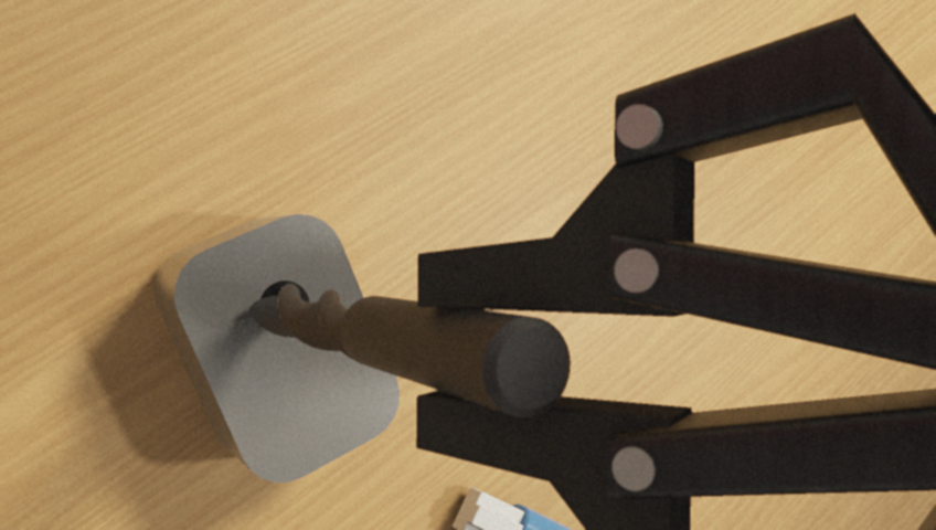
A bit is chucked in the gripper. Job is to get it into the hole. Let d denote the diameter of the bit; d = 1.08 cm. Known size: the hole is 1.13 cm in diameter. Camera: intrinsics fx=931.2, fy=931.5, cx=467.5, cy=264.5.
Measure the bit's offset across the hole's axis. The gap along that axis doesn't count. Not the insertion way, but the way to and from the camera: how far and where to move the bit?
3.2 mm farther from the camera
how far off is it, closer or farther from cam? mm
closer, 3.2 mm
